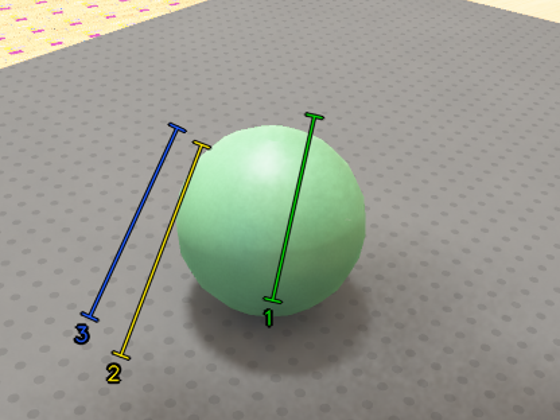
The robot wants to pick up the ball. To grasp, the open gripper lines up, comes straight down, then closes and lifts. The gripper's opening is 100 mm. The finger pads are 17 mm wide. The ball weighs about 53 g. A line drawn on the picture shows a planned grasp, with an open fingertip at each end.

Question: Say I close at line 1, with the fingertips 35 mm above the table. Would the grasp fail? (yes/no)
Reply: no
